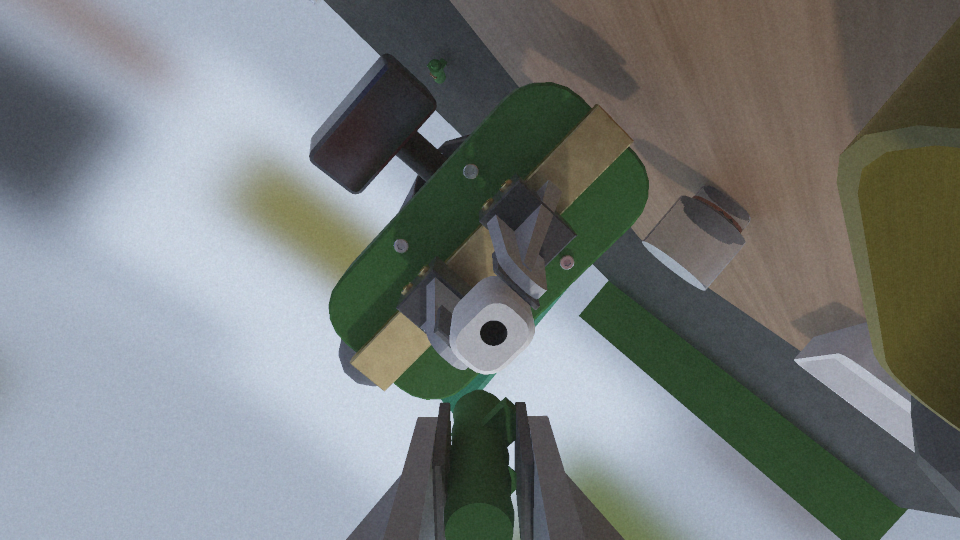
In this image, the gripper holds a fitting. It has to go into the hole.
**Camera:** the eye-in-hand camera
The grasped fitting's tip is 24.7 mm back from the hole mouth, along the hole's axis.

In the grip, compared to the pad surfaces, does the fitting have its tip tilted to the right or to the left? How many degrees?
0.0 degrees
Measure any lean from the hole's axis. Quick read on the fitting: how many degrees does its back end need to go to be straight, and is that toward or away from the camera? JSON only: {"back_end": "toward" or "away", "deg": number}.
{"back_end": "away", "deg": 3.1}
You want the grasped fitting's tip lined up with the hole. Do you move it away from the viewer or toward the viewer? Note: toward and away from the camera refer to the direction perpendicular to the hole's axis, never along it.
toward
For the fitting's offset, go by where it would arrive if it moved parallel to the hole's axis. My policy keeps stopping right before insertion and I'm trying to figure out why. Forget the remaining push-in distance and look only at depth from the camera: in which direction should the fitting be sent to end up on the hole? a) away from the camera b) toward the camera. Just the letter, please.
b
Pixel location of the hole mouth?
[493, 333]
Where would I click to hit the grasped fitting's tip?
[479, 401]
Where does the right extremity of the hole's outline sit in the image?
[507, 332]
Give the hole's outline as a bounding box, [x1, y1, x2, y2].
[480, 320, 506, 345]
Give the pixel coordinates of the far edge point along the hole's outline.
[494, 345]
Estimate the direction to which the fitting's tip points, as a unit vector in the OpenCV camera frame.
[0.00, -0.22, 0.97]
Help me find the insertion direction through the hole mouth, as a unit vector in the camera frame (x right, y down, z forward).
[0.00, -0.28, 0.96]
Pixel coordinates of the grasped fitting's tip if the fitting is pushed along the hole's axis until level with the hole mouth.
[479, 349]
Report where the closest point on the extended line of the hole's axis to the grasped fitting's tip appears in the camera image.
[496, 383]
